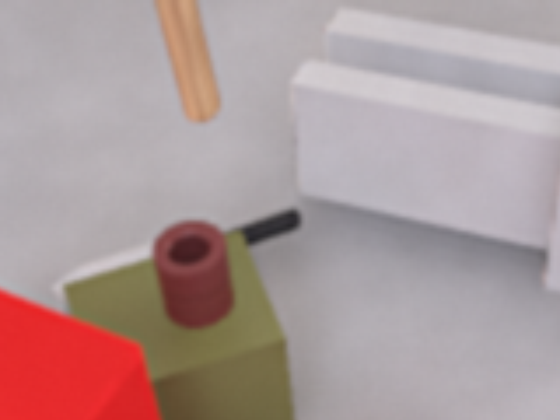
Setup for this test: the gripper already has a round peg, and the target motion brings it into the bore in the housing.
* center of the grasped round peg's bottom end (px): (204, 113)
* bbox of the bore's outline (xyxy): [168, 231, 209, 262]
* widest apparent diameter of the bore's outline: 42 px
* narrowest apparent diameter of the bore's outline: 30 px
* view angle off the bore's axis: 51°
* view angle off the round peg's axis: 57°
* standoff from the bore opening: 30.9 mm
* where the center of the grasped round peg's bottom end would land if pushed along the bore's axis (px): (233, 300)
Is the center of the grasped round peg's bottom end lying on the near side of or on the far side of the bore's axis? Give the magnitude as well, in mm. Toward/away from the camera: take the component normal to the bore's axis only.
13.8 mm to the near side
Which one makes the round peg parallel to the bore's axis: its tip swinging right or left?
left
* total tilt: 5°
